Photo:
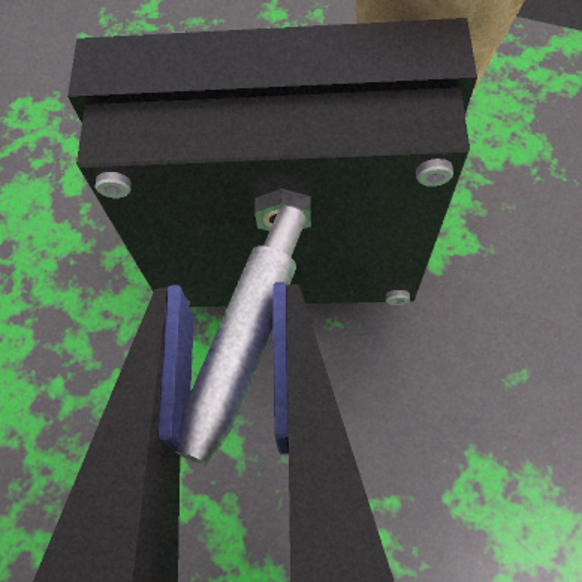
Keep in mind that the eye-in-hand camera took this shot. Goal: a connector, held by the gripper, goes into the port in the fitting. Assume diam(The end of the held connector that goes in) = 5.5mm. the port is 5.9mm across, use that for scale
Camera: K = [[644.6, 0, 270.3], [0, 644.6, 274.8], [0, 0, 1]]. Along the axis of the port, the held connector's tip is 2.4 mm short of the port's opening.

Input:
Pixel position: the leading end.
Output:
(293,211)

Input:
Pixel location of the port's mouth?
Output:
(283,219)

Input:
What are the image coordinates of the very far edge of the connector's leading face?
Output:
(293,216)

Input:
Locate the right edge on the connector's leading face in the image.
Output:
(303,214)

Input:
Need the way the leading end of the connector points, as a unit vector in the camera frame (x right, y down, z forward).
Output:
[0.35, -0.84, 0.41]

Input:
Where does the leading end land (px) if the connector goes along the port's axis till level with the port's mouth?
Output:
(293,200)

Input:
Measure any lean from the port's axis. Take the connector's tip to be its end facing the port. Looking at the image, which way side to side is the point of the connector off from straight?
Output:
Right

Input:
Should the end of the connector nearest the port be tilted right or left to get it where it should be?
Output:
left

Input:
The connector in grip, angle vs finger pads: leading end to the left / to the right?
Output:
Right

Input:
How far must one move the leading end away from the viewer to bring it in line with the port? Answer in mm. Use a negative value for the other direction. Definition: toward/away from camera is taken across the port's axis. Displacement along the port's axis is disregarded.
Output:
7

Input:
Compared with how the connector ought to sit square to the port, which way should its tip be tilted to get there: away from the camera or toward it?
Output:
Toward it
